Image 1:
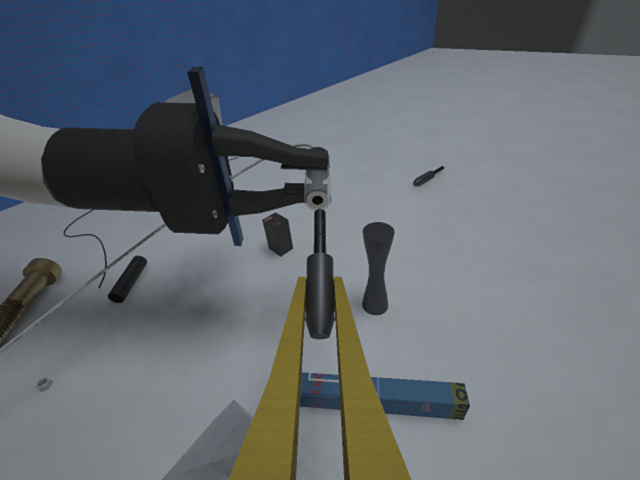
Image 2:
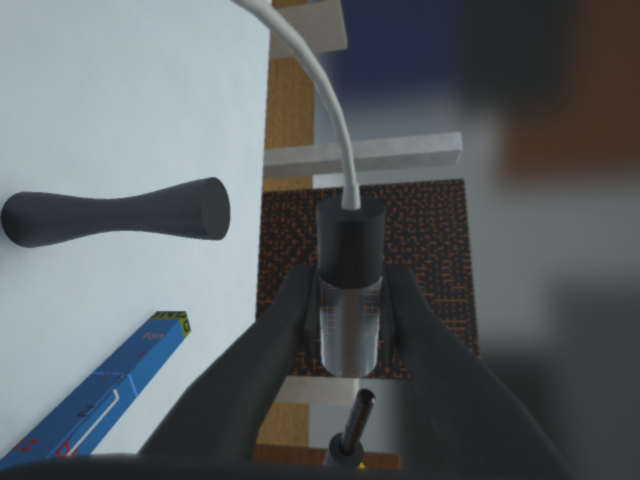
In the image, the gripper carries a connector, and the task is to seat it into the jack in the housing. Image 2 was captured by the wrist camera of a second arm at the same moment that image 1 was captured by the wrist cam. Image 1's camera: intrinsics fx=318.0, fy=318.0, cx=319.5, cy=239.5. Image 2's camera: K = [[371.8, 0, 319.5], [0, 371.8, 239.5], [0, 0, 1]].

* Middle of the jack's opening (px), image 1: (317, 200)
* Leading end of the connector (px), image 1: (319, 211)
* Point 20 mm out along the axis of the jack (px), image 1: (317, 222)
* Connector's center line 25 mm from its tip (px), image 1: (319, 250)
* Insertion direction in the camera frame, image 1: [0.00, -0.70, 0.71]
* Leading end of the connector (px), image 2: (367, 394)
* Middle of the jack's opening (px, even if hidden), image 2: (349, 357)
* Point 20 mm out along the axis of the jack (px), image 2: (348, 402)
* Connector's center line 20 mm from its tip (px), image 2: (352, 432)
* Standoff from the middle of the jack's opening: 18 mm
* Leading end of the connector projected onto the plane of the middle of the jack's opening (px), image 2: (368, 354)
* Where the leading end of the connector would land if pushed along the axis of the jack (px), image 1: (319, 191)
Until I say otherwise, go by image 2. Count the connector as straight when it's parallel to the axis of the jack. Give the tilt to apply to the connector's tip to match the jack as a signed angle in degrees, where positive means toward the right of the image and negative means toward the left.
-12°
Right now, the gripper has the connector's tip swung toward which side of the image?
Right
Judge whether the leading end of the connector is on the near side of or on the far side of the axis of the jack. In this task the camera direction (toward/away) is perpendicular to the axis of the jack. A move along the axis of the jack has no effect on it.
Far side
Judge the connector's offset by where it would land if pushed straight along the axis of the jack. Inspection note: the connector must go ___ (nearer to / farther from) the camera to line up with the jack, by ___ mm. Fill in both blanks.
Nearer to, 2 mm
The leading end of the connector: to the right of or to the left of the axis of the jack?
Right
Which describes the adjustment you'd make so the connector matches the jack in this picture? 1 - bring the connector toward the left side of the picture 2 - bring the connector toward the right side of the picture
1
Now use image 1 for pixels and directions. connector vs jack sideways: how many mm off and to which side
1 mm, right
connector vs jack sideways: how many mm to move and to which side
1 mm, left
